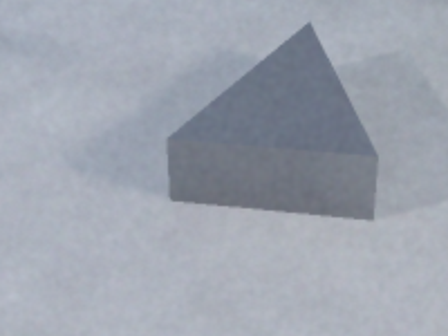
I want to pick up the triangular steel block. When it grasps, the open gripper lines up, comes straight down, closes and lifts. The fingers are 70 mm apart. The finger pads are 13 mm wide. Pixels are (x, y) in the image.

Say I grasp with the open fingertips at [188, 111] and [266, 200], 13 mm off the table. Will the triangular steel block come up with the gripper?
No.
